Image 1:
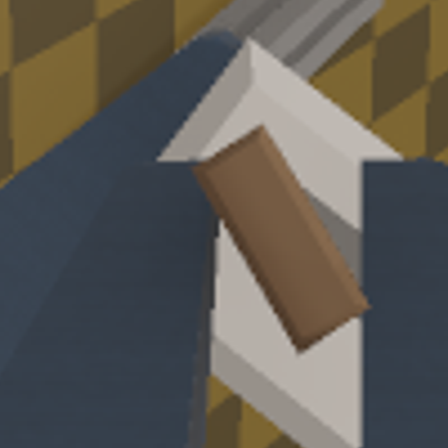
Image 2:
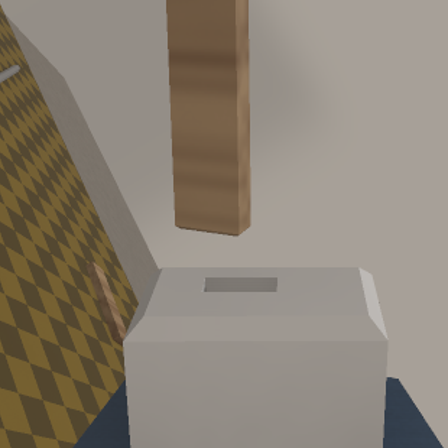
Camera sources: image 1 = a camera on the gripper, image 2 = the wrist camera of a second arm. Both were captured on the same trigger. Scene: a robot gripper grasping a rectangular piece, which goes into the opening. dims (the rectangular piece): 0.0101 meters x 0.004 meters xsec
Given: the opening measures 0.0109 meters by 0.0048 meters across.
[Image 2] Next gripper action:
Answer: Tilt the rectangular piece's tail end 2.2 degrees towards the camera, pivoting on its leading end. Turn it 21.0 degrees counterclockwise, as seen from its tail end. Move the rectangular piece 3.7 mm right. Then push it straight in.
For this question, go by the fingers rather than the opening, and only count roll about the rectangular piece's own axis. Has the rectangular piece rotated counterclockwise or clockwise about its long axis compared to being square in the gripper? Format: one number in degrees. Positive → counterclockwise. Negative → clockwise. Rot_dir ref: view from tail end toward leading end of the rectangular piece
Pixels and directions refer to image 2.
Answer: +31.8
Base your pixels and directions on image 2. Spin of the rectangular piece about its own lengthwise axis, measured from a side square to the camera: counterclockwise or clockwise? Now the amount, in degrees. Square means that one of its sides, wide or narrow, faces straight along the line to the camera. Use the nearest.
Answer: Clockwise, 27.4 degrees
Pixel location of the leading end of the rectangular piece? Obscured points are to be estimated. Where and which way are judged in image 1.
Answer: [292, 229]
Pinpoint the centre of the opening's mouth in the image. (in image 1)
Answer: [337, 257]
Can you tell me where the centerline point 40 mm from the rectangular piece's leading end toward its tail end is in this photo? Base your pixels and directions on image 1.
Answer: [282, 236]
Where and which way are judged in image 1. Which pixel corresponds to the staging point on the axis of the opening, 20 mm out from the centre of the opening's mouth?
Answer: [332, 274]
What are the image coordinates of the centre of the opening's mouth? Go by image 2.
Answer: [240, 284]
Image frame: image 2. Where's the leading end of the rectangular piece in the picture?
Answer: [213, 229]
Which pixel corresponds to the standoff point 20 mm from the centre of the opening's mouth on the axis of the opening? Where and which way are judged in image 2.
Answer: [237, 154]
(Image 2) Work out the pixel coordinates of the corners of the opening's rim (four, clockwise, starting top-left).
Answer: [205, 277], [277, 277], [276, 292], [201, 292]
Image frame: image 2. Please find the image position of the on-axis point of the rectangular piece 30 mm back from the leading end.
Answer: [207, 16]
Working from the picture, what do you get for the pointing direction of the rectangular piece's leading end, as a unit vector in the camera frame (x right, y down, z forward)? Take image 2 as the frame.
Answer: [-0.01, 0.97, 0.26]
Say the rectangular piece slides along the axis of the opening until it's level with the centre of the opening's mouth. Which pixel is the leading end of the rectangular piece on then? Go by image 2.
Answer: [214, 284]
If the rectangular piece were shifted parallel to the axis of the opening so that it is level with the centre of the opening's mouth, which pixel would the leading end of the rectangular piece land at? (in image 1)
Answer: [296, 224]
